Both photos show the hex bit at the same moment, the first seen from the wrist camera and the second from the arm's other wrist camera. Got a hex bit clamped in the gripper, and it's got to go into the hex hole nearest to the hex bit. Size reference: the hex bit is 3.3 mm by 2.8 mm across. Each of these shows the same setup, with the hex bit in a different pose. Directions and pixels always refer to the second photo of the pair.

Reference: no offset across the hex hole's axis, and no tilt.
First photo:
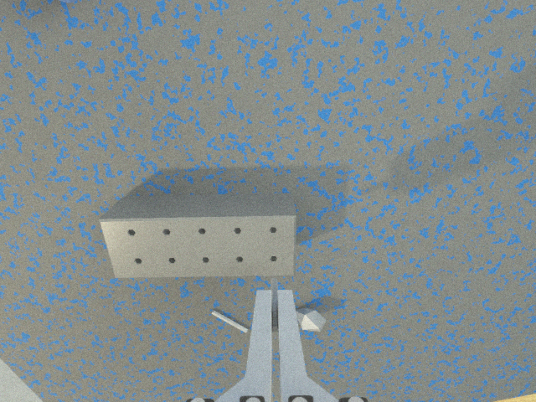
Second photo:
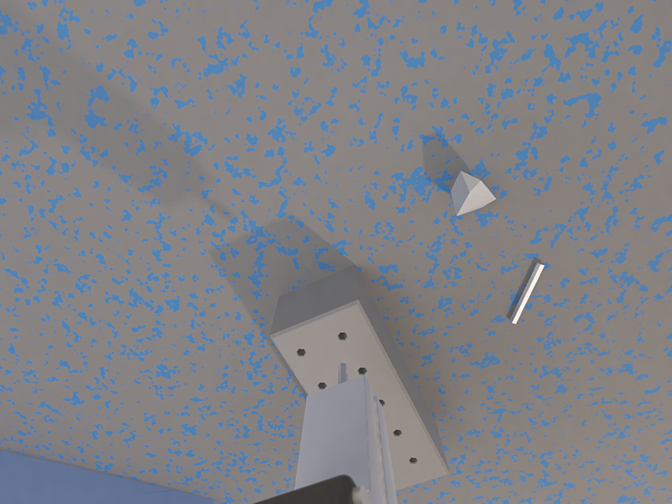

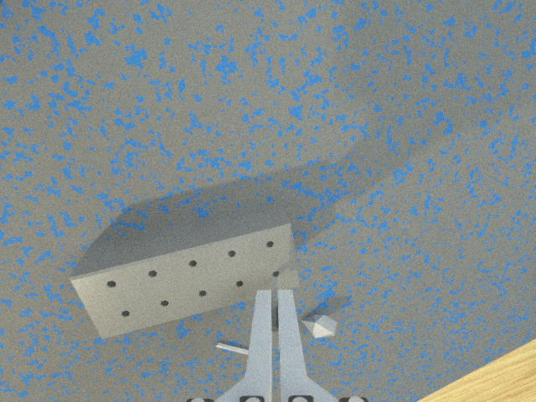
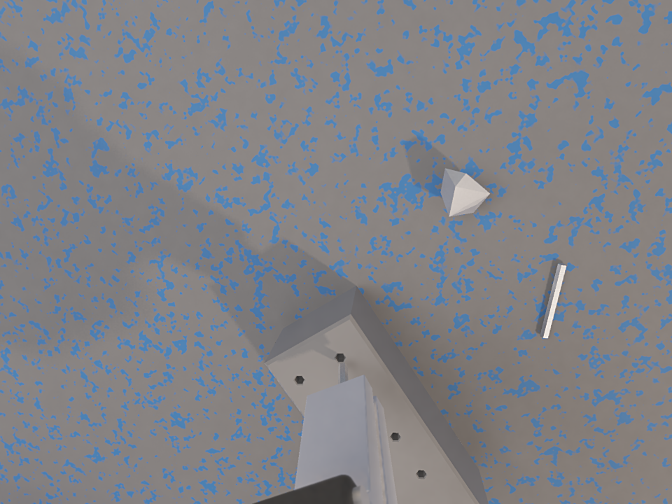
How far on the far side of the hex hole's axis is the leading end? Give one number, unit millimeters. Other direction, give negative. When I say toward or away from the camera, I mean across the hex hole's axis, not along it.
+1.0
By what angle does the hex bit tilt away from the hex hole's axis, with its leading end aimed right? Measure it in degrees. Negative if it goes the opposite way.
-8
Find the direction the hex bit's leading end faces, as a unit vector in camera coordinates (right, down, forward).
[0.01, -0.41, 0.91]

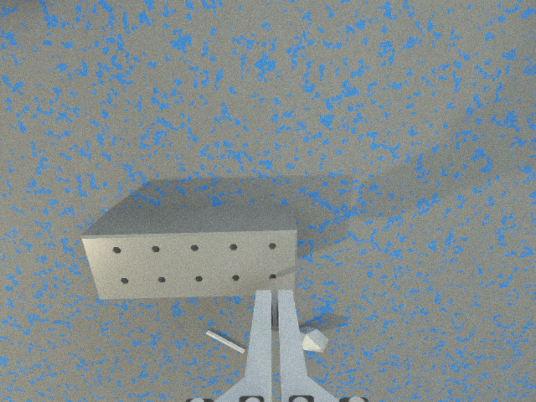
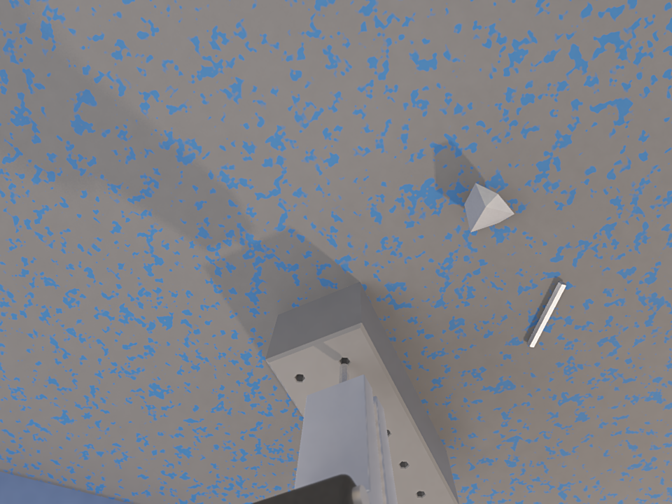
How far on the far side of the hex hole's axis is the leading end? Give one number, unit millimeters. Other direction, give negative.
0.0
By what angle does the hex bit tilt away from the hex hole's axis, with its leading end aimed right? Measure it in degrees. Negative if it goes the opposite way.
0
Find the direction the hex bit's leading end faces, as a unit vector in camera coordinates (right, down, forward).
[0.03, -0.40, 0.91]

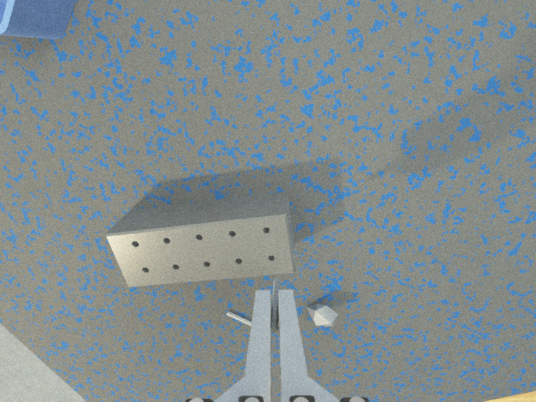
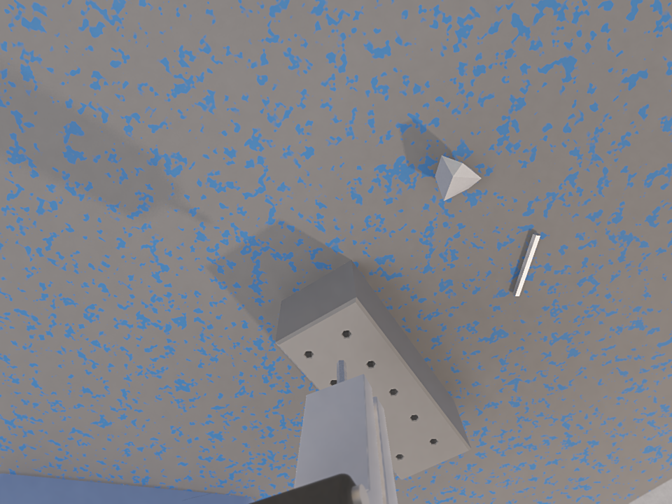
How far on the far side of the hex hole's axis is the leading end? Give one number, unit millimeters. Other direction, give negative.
-3.0
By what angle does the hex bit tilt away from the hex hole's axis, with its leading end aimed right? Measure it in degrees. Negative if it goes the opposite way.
+1
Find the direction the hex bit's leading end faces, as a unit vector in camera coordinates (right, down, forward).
[-0.02, -0.46, 0.89]
